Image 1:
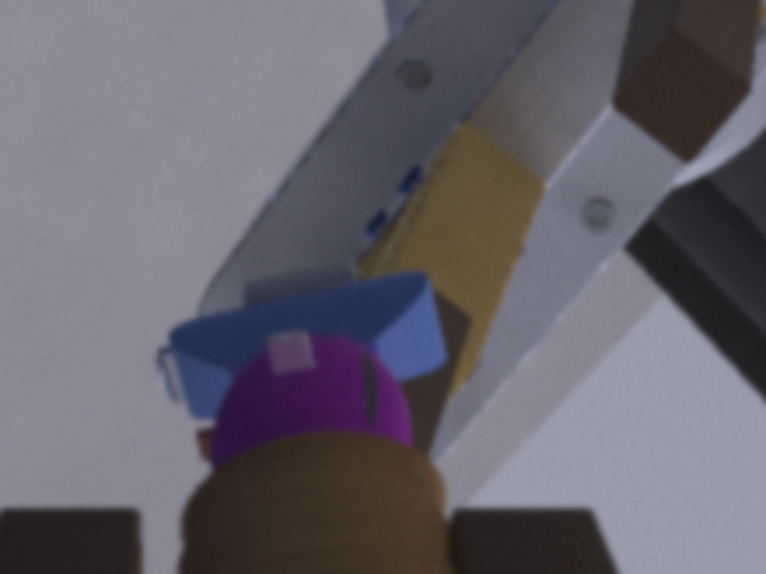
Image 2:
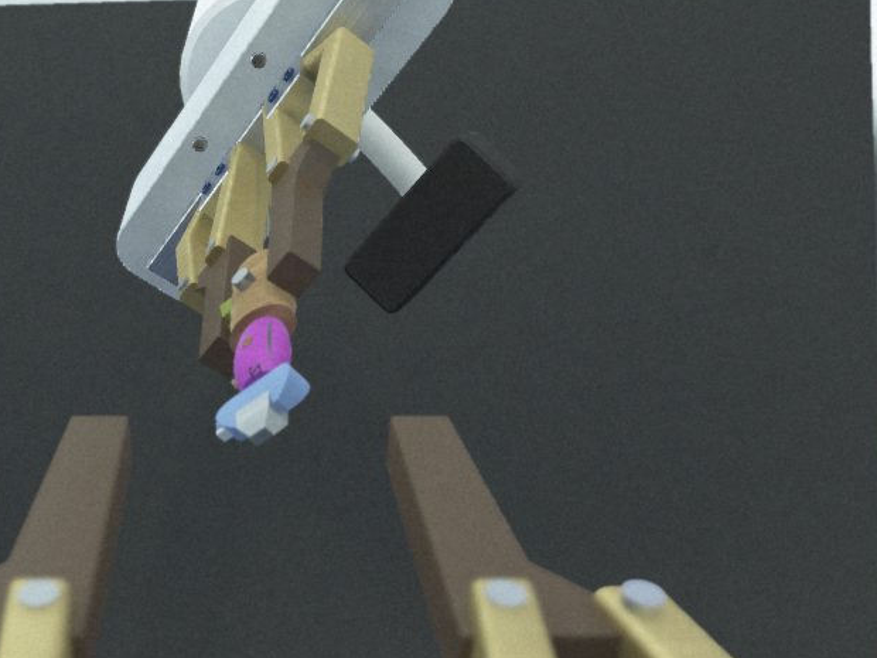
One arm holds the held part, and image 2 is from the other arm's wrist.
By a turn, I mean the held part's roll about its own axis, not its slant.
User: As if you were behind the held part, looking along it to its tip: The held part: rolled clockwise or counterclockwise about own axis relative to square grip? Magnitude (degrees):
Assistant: counterclockwise, 14 degrees
